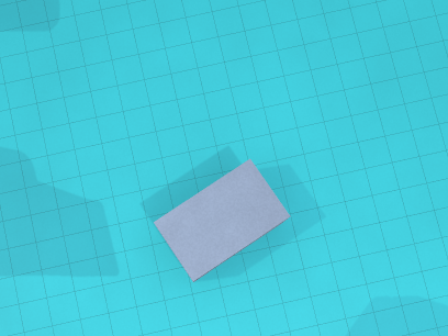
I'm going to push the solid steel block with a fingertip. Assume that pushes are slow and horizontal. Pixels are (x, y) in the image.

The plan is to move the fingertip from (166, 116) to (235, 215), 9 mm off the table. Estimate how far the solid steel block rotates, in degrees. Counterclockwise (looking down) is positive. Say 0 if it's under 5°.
-33
